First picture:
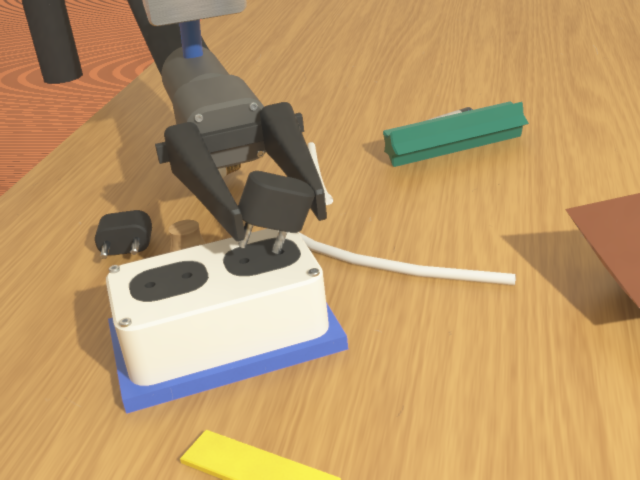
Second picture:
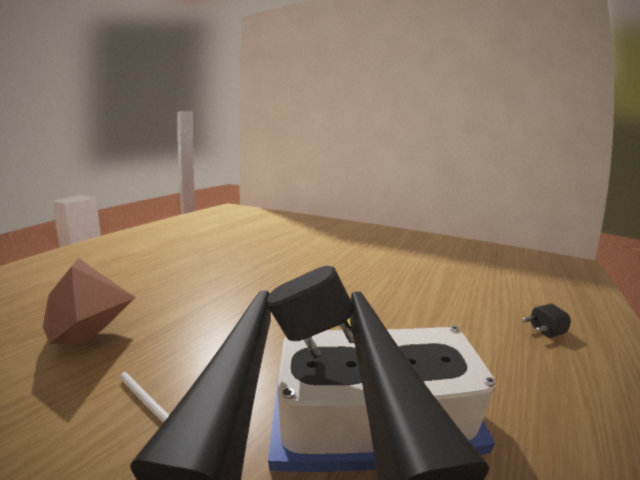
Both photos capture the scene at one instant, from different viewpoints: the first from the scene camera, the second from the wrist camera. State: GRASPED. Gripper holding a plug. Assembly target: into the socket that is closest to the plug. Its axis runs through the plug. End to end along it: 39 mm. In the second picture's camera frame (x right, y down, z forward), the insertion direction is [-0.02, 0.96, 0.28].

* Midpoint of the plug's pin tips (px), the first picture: (258, 249)
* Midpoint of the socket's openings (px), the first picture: (261, 256)
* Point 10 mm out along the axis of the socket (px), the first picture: (259, 240)
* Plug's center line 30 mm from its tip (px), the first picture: (277, 197)
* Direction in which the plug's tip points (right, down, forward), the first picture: [-0.34, 0.87, 0.37]
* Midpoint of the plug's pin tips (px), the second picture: (335, 348)
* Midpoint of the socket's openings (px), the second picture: (331, 364)
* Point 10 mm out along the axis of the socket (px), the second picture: (332, 347)
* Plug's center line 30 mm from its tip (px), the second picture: (308, 299)
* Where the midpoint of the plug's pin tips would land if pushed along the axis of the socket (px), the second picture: (334, 359)
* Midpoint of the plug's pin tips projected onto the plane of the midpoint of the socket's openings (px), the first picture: (260, 260)
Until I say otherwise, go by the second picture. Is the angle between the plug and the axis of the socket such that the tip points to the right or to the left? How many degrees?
Right, 27°
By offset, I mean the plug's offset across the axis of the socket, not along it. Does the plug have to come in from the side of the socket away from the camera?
Yes
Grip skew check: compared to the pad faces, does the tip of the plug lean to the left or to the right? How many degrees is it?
Right, 27°
